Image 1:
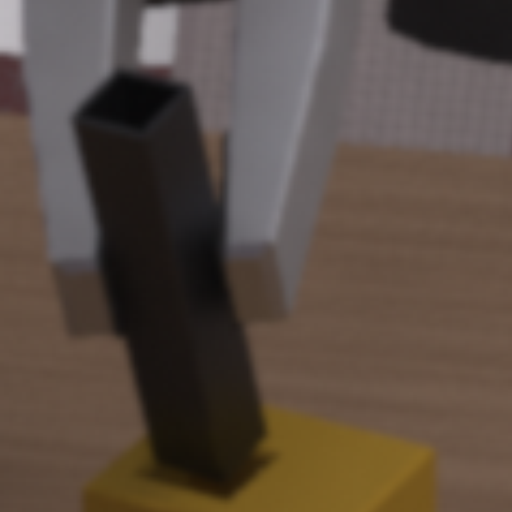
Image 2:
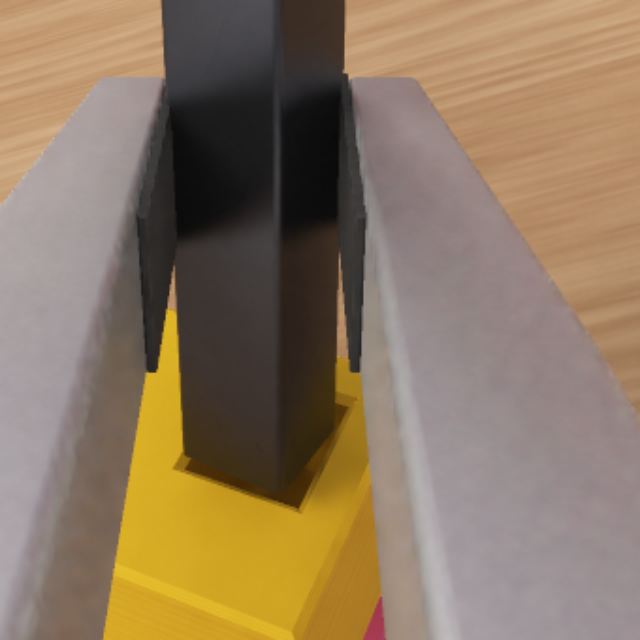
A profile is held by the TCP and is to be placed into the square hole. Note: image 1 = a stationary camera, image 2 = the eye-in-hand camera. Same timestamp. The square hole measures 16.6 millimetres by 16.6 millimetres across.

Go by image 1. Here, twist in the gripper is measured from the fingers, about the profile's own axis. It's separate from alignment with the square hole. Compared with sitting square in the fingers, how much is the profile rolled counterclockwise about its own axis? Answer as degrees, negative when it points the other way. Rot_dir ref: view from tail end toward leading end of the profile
-30
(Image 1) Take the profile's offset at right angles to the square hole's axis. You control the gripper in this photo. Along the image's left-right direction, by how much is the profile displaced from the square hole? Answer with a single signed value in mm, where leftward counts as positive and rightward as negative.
-1 mm
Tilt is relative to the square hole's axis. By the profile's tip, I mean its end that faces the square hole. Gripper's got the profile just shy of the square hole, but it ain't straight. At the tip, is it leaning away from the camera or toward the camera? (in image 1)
Away
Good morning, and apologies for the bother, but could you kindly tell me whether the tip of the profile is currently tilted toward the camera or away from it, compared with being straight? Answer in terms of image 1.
Away
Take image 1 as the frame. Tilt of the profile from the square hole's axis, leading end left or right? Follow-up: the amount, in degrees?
right, 8°
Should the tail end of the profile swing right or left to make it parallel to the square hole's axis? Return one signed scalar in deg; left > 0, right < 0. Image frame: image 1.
-8
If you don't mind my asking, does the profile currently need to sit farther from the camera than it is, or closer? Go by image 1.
closer
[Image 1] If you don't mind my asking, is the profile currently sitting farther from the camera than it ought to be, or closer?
farther
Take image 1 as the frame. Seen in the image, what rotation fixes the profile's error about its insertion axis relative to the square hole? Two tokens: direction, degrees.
anticlockwise 4
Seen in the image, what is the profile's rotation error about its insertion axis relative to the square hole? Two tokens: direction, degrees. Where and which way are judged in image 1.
clockwise 4
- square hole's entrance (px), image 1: (206, 464)
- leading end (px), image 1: (210, 446)
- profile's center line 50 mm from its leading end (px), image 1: (160, 230)
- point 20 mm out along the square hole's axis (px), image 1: (202, 364)
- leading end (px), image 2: (260, 439)
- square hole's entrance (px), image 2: (266, 433)
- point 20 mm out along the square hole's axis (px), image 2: (245, 334)
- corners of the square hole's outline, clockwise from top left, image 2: (239, 369), (348, 402), (297, 504), (182, 464)
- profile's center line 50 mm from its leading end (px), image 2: (256, 87)
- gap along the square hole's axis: 2 mm
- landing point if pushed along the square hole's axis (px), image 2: (262, 449)
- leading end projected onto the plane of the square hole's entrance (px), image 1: (210, 457)
